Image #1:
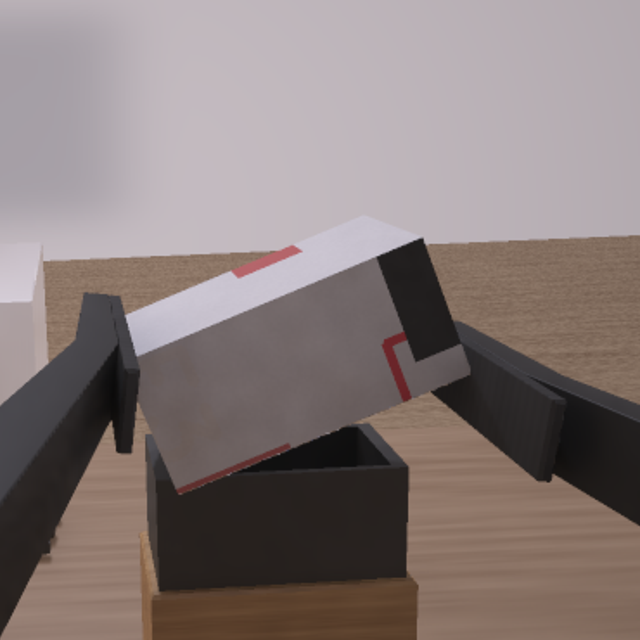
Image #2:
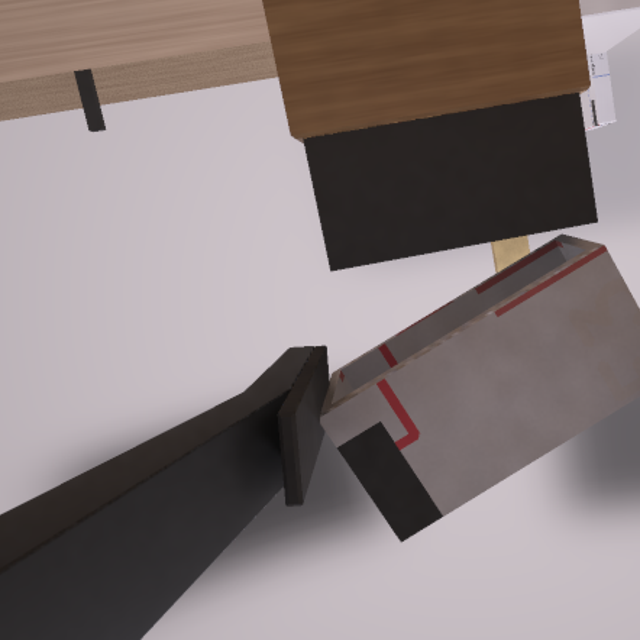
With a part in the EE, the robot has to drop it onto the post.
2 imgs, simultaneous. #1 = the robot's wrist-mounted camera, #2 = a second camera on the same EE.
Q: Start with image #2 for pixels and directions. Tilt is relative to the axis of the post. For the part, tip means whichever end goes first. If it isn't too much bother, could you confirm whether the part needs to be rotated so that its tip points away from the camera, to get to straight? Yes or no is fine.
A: Yes

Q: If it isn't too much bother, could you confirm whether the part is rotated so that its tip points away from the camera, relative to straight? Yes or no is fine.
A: No
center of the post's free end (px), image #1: (269, 449)
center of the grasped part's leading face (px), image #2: (453, 314)
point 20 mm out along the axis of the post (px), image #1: (269, 350)
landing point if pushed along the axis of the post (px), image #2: (441, 250)
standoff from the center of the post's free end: 12 mm
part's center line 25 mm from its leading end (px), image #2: (523, 430)

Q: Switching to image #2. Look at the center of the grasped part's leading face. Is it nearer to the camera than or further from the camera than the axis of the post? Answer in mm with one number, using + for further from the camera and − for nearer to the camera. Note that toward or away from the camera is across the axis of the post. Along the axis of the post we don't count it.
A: -8

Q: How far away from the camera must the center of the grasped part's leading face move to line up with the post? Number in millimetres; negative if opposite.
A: 8
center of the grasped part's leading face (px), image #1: (302, 406)

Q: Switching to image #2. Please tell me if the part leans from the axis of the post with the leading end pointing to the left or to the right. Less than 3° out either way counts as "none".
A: left
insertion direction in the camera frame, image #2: [-0.17, -0.97, -0.15]
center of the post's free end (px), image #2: (460, 242)
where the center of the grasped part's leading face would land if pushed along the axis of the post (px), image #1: (302, 466)
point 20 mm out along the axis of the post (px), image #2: (479, 347)
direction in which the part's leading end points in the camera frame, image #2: [-0.51, -0.84, -0.19]

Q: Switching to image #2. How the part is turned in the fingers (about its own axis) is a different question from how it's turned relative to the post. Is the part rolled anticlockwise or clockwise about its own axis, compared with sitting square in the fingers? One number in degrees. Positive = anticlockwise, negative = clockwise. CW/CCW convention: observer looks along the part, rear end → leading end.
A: 0

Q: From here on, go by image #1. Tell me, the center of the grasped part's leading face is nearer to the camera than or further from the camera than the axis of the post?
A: nearer

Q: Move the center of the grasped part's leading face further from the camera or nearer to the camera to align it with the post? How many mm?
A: further, 6 mm

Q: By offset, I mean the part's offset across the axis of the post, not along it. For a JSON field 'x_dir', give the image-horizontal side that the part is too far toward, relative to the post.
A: right

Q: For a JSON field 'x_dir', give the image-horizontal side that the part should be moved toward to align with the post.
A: left
